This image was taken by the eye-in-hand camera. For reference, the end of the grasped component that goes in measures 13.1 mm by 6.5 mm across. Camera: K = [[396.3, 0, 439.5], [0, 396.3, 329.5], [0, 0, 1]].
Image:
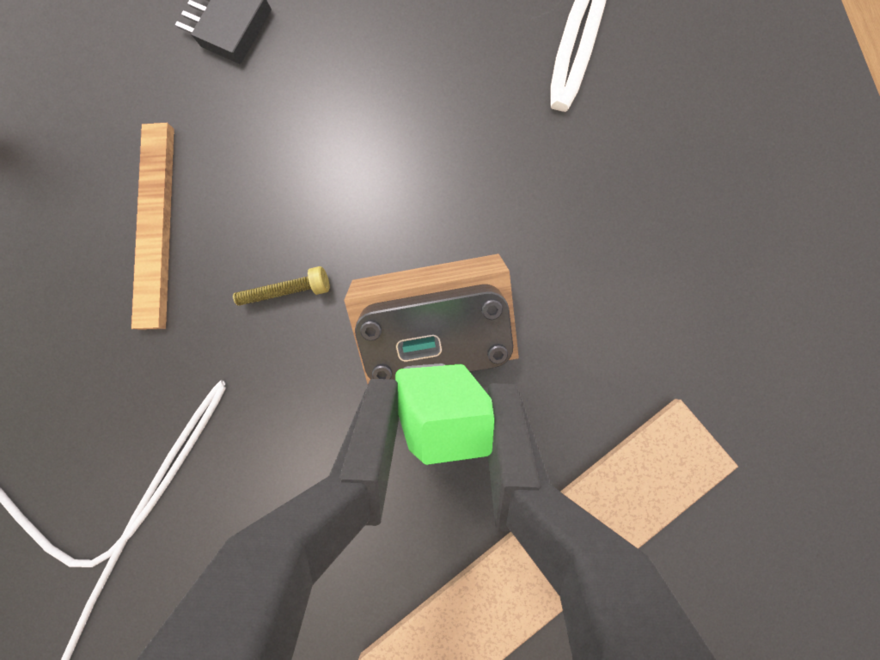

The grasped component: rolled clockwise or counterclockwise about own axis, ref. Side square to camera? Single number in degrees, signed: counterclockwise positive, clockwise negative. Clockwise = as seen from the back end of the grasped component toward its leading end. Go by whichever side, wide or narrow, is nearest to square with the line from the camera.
-26

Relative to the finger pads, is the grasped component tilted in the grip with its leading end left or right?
Left

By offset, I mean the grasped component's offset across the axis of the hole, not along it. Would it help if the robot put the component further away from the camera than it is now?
No

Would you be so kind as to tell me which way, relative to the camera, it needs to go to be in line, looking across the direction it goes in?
Toward the camera

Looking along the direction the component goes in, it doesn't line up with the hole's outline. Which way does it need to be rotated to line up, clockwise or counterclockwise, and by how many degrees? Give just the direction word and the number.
counterclockwise 12

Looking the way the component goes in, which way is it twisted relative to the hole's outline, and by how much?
Clockwise, 12°

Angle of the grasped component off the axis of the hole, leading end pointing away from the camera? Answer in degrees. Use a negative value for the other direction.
5

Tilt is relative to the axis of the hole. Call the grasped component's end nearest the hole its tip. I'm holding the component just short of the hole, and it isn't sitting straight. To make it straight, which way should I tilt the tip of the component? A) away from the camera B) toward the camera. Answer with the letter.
B

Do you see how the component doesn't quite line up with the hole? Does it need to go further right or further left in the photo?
It needs to go further left.

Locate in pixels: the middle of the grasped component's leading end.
(424, 375)

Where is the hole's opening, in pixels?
(419, 348)

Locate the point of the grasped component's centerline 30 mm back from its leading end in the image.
(453, 430)

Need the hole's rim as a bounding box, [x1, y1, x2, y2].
[396, 335, 441, 361]

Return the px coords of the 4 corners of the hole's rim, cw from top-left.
(396, 342), (437, 335), (441, 354), (400, 361)

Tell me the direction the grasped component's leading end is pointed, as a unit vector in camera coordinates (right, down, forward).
[-0.24, -0.29, 0.93]

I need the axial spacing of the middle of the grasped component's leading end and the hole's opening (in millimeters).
15.8 mm

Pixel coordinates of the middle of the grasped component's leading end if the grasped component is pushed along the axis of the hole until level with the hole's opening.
(424, 351)

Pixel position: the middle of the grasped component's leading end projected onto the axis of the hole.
(418, 371)

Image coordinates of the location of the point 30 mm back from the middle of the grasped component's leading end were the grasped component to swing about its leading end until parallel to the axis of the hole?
(424, 442)
